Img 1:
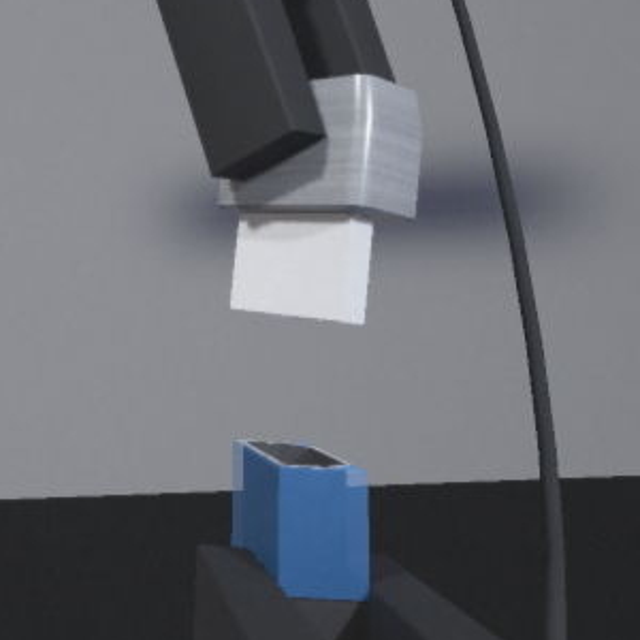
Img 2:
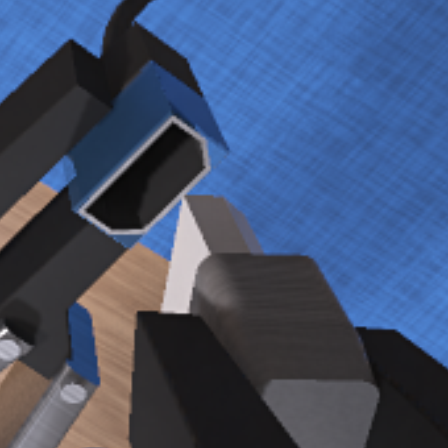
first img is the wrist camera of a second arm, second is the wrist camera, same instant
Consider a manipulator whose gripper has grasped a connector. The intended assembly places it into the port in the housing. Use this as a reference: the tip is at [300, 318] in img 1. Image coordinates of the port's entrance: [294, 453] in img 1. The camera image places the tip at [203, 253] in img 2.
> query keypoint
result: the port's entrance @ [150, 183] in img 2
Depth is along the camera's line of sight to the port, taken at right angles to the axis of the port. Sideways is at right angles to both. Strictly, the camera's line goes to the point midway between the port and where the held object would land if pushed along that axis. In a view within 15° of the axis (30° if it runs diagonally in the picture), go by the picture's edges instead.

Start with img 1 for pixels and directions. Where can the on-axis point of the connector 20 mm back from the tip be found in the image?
[313, 185]
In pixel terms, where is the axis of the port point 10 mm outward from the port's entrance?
[295, 382]
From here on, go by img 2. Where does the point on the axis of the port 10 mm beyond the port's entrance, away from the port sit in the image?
[163, 222]
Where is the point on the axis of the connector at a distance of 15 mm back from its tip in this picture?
[239, 334]
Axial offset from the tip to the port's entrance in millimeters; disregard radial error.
19 mm
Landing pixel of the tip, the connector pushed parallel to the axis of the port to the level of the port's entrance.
[174, 175]
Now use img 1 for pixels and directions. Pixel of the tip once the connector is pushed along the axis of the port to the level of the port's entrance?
[300, 450]
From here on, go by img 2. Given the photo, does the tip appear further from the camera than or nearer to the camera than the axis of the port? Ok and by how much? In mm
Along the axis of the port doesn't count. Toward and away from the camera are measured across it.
0 mm
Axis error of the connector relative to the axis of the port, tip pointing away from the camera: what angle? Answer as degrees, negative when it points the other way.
-4
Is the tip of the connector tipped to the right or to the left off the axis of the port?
Left
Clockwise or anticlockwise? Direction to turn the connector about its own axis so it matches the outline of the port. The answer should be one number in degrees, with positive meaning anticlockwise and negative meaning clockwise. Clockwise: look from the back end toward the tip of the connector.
-34
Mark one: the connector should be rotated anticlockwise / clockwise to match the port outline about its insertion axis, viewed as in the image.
clockwise
